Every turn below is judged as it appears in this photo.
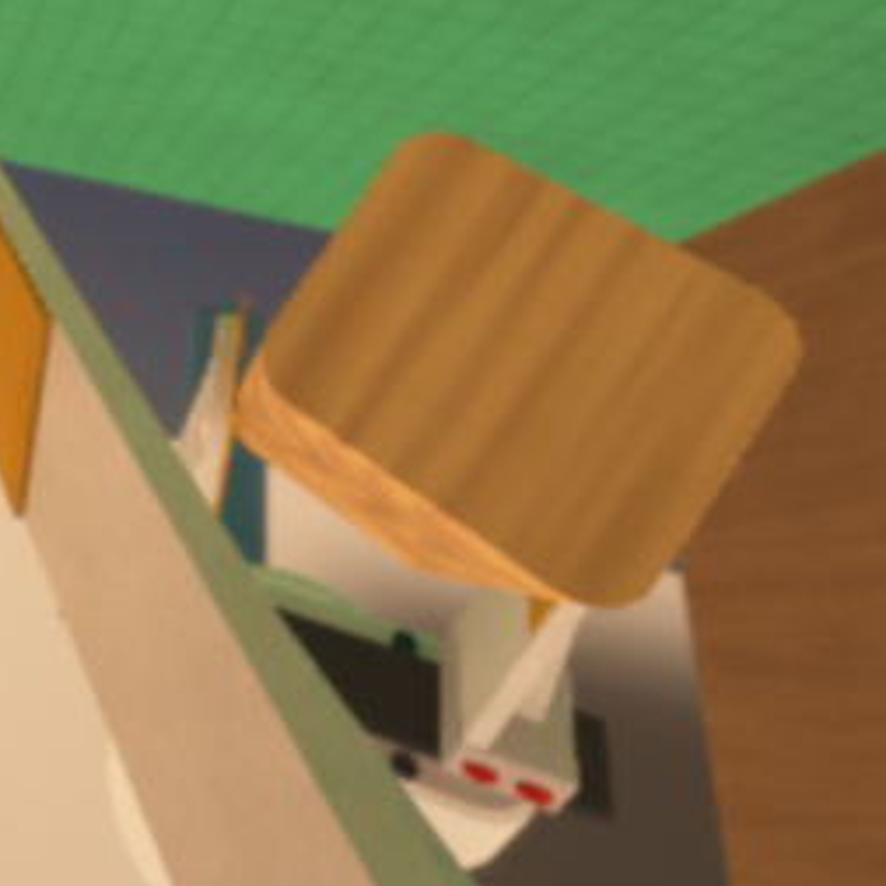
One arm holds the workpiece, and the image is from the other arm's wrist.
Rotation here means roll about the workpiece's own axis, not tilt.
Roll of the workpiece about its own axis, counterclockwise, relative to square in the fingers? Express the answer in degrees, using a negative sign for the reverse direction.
-24

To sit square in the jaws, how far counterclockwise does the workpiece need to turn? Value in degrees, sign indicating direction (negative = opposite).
24
